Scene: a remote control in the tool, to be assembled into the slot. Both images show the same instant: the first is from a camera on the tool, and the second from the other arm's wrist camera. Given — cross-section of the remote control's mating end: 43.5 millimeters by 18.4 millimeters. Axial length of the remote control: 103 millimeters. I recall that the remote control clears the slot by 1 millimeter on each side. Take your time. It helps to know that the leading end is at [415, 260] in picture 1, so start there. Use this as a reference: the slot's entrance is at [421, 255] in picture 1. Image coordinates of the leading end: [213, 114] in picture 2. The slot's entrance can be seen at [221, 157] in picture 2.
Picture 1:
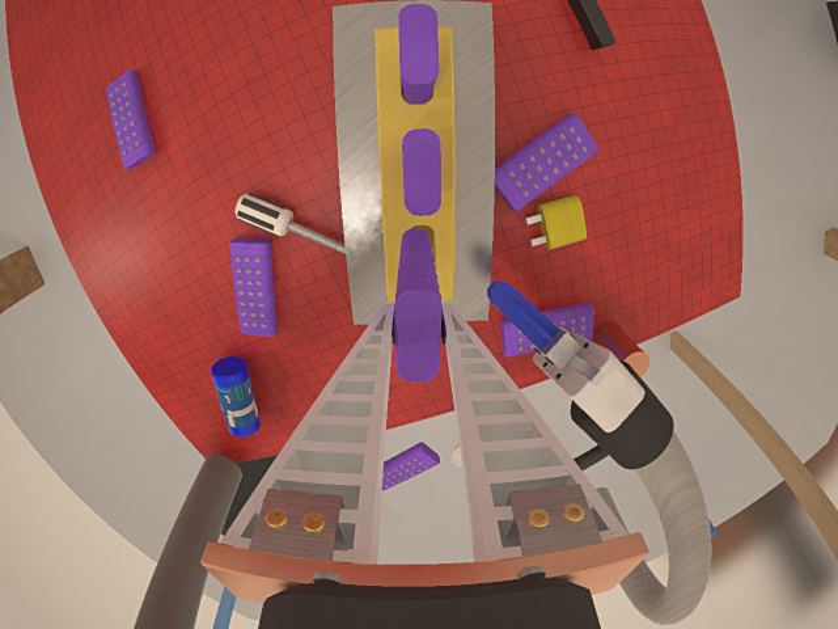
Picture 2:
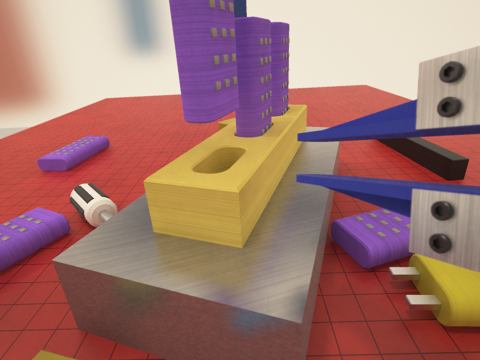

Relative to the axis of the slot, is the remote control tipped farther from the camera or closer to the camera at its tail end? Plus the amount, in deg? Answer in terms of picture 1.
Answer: 0°
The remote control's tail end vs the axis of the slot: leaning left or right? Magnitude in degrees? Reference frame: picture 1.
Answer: 0°
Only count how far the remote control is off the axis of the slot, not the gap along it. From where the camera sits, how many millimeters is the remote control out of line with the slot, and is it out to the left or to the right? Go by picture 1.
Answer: 4.3 mm, to the left
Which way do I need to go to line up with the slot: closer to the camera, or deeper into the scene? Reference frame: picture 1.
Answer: Deeper into the scene.
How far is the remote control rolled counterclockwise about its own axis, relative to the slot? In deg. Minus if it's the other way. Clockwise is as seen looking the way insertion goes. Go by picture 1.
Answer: -2
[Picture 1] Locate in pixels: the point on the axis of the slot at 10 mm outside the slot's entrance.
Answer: [421, 259]
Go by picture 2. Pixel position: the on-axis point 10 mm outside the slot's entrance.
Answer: [219, 141]
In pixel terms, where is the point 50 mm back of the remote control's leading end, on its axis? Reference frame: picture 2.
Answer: [204, 14]
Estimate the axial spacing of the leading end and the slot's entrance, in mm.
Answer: 24.0 mm
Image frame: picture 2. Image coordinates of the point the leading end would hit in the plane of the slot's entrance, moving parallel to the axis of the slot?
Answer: [217, 154]
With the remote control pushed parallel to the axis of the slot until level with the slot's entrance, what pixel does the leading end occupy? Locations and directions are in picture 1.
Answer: [415, 250]
